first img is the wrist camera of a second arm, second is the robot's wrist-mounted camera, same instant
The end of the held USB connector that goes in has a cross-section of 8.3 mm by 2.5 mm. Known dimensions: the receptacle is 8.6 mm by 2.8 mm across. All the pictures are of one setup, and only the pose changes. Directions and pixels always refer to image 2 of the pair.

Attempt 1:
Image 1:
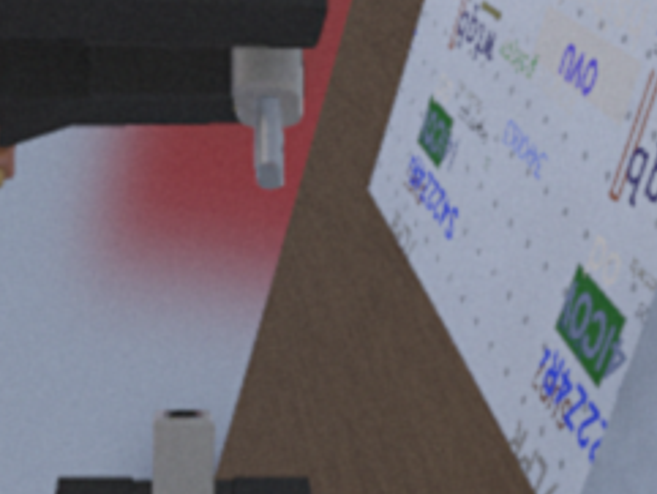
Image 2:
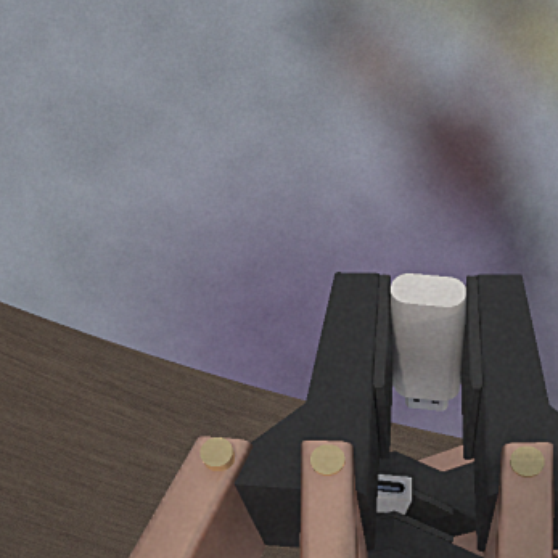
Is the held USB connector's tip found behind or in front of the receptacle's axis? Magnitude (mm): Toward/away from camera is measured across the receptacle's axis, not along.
9.2 mm behind

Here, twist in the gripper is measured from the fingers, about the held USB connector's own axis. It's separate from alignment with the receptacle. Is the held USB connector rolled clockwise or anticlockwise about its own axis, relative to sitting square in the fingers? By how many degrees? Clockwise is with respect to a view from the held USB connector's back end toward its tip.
6 degrees clockwise

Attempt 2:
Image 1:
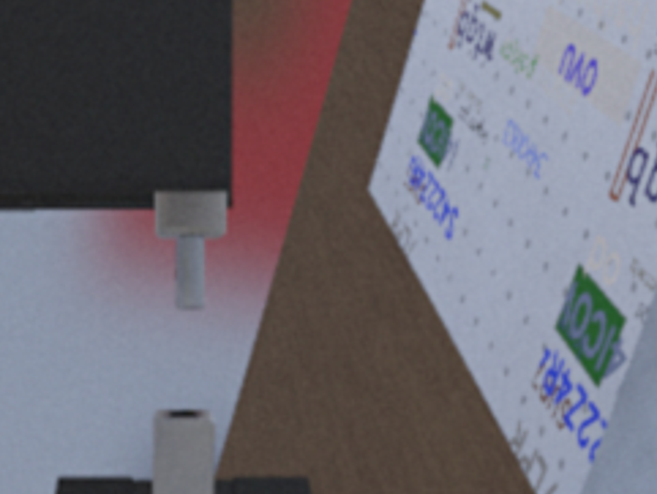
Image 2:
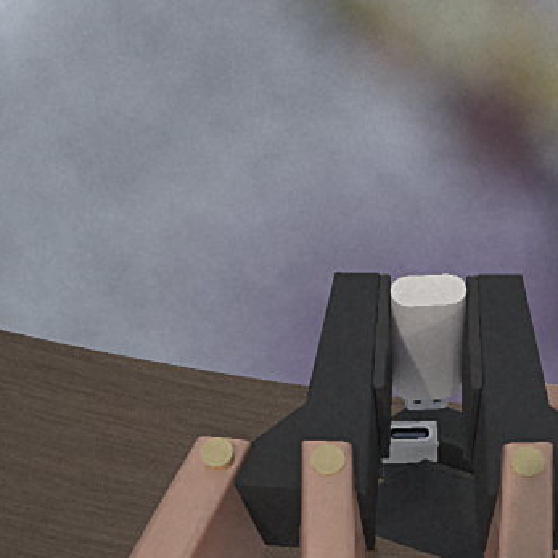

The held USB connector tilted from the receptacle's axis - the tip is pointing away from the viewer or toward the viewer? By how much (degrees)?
0 degrees

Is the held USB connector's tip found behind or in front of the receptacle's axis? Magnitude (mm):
0.8 mm behind

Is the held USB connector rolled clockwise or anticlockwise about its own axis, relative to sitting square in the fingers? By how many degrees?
4 degrees anticlockwise

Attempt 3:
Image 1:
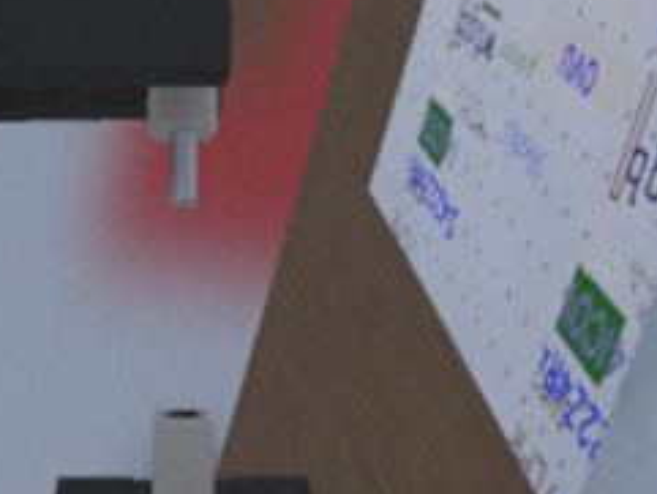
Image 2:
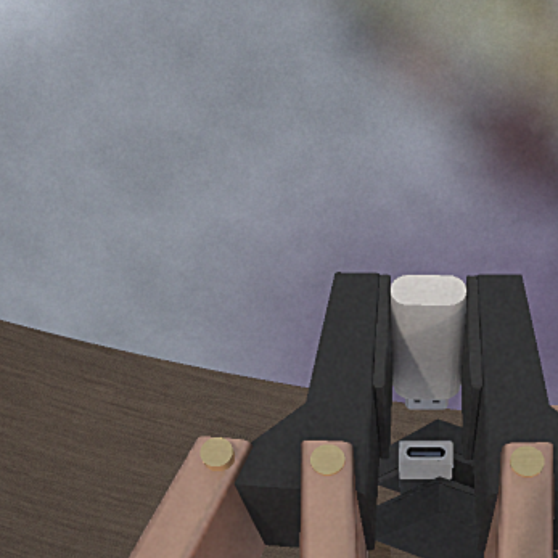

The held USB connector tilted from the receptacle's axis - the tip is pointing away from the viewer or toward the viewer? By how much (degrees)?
0 degrees

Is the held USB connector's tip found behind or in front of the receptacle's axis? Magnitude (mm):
0.0 mm

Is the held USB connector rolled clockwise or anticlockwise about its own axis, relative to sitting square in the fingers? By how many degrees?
0 degrees

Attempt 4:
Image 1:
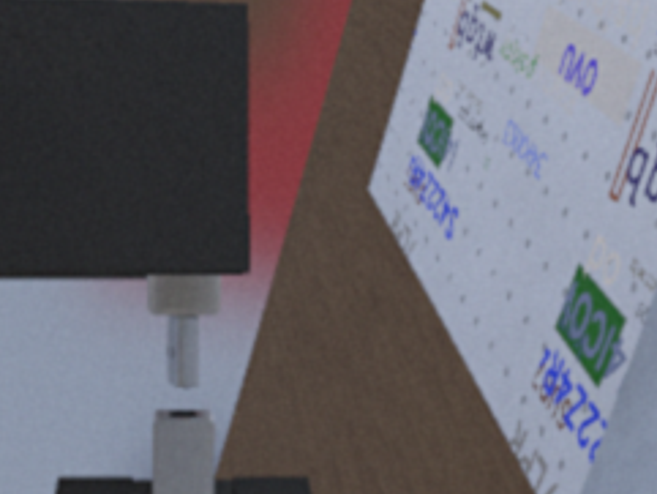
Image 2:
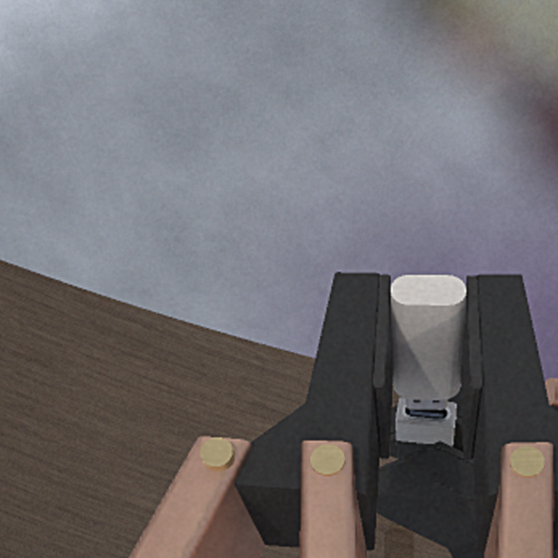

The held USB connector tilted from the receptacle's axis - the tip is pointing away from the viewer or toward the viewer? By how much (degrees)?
0 degrees

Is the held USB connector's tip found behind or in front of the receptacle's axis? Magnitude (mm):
0.0 mm

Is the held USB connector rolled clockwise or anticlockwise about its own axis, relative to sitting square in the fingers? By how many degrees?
0 degrees
